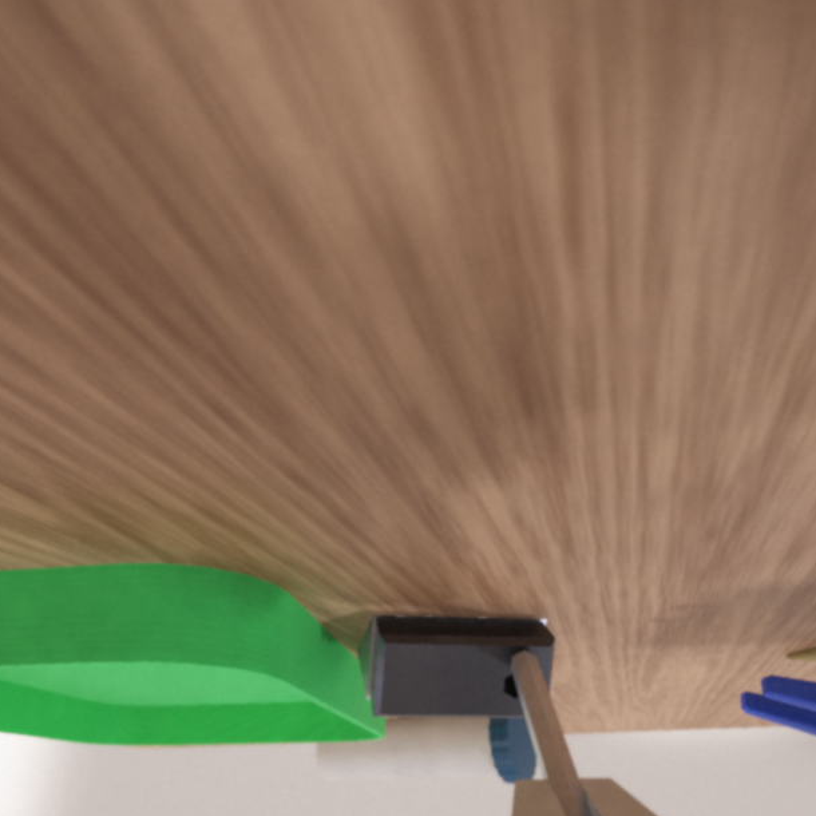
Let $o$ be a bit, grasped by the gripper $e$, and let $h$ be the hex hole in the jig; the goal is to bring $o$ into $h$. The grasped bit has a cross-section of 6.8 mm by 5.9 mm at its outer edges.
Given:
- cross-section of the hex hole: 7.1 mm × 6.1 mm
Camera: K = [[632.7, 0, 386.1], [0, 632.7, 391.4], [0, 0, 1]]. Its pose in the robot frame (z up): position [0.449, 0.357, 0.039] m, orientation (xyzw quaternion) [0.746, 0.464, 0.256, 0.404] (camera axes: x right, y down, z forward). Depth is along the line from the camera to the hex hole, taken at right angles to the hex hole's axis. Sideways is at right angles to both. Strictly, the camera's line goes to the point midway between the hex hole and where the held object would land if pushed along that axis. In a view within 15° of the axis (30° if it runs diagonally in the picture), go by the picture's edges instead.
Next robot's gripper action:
Swing the bit's rear end 10° right and 8° closer to the camera, pivoting on its tip. Roll it 6° clockwise, as seen from its rear end. Move the bit 4.3 mm left and 4.9 mm farther from the camera. Then guide it straight in.
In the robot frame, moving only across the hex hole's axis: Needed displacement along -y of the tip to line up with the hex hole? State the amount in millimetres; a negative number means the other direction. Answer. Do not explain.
2.9
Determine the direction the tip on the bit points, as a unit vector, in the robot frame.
[0.57, -0.29, -0.77]
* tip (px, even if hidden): (523, 661)
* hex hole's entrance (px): (516, 685)
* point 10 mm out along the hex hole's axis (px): (530, 709)
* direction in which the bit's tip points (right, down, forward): [-0.02, -0.30, 0.95]
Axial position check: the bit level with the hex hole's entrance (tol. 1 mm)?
yes
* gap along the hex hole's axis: 0.8 mm
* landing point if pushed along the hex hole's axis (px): (522, 659)
